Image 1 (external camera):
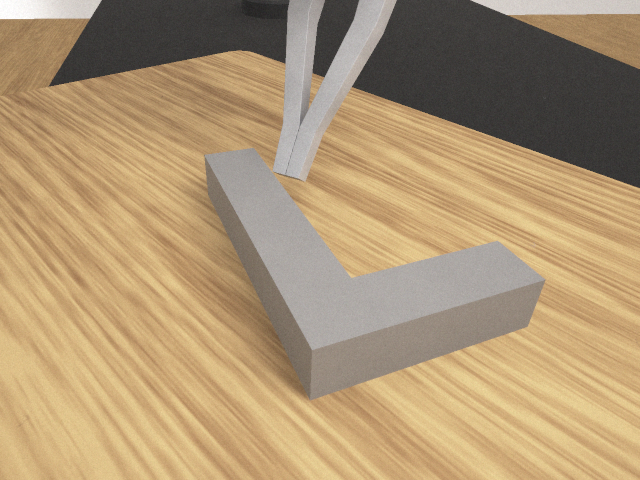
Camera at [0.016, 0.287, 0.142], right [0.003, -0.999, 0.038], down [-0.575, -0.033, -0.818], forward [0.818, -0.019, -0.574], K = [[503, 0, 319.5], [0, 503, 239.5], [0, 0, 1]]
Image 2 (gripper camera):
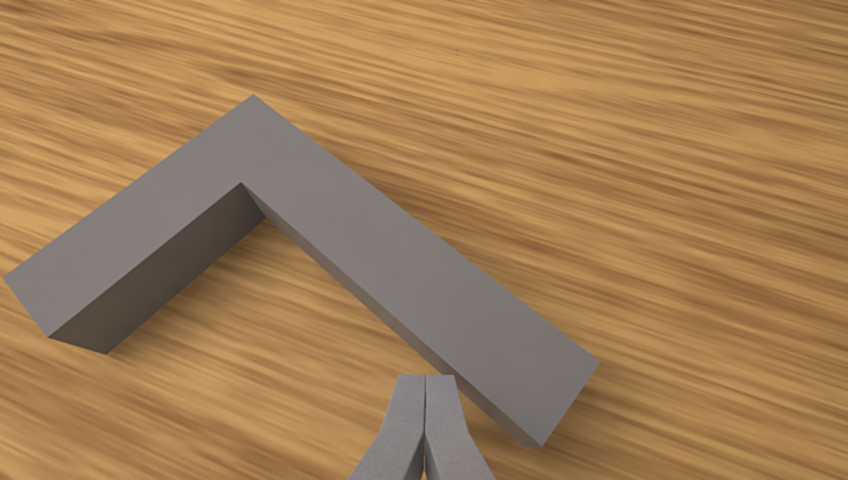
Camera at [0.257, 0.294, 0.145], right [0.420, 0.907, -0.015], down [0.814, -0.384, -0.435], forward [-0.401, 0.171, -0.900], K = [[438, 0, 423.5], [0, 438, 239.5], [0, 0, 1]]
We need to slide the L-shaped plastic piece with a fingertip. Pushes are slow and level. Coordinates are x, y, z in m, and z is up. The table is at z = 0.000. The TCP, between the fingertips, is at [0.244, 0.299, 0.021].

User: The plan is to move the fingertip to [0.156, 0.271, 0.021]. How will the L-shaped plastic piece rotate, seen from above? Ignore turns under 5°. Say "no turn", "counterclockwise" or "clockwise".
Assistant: no turn
